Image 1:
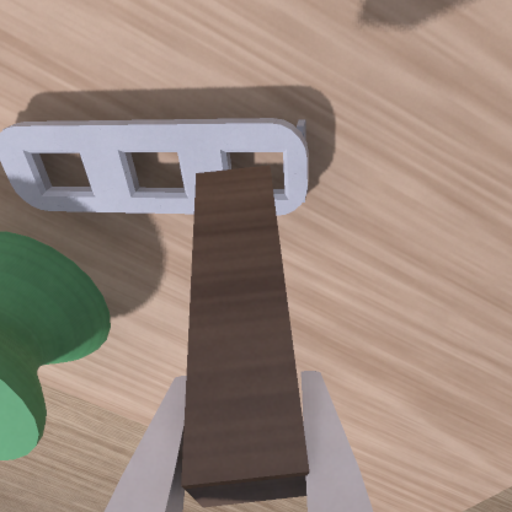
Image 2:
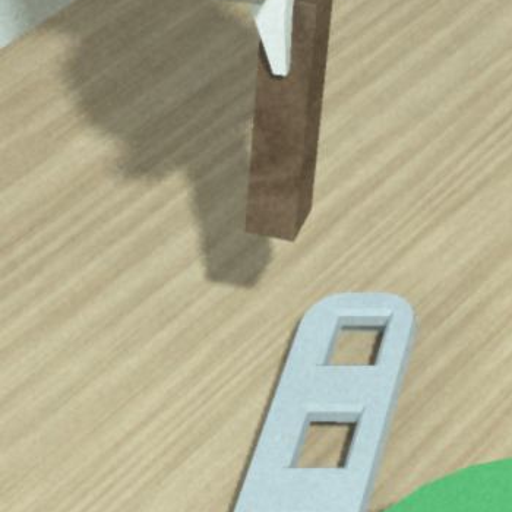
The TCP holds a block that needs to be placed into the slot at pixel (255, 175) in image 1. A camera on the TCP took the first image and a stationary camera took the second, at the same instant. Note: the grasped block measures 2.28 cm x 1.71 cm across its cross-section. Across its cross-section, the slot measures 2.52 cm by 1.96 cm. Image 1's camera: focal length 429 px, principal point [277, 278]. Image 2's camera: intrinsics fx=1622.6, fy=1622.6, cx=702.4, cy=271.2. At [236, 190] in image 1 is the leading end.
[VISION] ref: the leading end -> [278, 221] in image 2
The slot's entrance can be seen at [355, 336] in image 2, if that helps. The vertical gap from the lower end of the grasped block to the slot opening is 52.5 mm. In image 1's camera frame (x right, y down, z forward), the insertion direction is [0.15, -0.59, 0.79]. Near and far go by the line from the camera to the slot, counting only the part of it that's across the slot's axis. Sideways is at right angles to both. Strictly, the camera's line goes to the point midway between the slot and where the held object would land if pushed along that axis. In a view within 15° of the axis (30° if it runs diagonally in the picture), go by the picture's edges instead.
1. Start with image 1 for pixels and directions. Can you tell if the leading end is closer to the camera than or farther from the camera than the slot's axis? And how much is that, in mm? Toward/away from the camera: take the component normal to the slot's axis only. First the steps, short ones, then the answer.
Image 1: leading end at [236, 190], slot at [255, 175]
Image 2: leading end at [278, 221], slot at [355, 336]
Let g be the gap along the axis, d the offset away from image 1's camera, and s the offset to the right in image 1
s ≈ -3.7 mm
In image 1 it looks 6.8 mm out along the axis: 0.43 g + 0.9 d + 0.02 s = 6.8
In image 2 it looks 46.6 mm out along the axis: 0.73 g - 0.56 d + 0.39 s = 46.6
Solving: g = 52.4 mm, d = -17.4 mm
=> closer, 17.4 mm
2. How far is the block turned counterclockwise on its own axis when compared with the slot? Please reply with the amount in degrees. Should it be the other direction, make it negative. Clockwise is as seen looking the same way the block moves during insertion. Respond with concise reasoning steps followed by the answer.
Across its leading end, its midline runs from [203, 193] to [270, 186]
Matched to the slot, that would run from [203, 193] to [270, 186]
So it's rolled about 0°
=> 0
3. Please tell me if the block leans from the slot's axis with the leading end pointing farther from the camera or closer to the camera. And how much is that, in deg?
closer, 7 deg
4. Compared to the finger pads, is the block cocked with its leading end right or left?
left
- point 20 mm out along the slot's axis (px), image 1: [246, 194]
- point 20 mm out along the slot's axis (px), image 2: [343, 298]
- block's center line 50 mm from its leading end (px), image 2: [289, 95]
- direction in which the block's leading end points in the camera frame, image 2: [-0.21, 0.83, 0.52]
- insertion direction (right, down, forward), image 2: [0.07, 0.72, 0.69]
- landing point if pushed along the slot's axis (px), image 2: [314, 325]
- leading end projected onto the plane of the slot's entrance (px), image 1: [264, 136]
